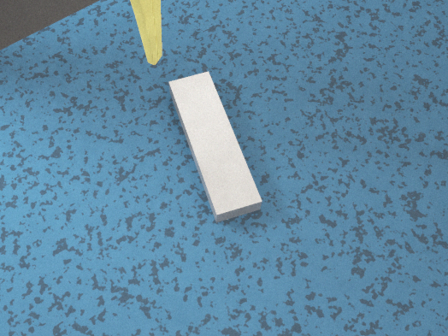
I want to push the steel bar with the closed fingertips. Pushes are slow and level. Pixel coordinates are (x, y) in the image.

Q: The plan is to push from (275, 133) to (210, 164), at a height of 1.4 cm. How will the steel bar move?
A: It slides, and turns clockwise by about 25° (seen from above).
